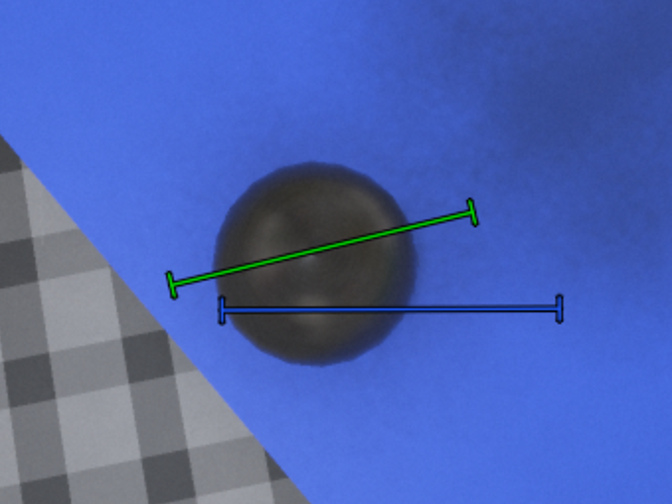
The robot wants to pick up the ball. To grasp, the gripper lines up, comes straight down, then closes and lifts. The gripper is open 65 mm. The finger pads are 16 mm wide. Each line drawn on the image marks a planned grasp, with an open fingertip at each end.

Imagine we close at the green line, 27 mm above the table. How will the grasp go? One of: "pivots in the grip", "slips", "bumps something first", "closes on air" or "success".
success
